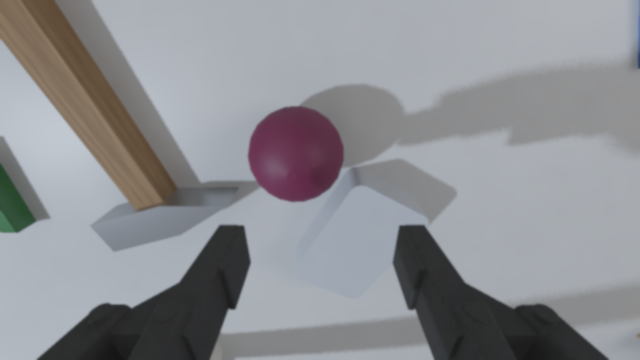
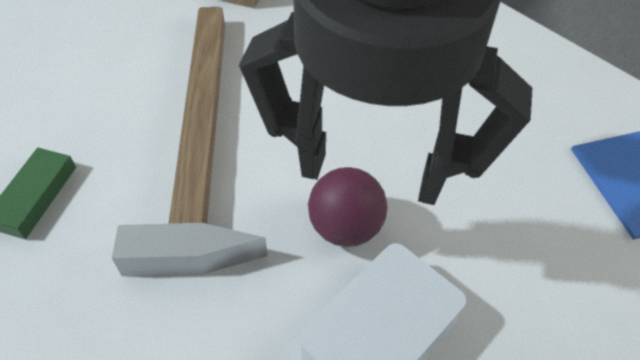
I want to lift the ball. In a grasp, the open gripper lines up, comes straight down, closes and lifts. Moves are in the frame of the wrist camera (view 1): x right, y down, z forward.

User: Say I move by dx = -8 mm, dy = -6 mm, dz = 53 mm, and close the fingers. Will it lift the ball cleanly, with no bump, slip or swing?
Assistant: No
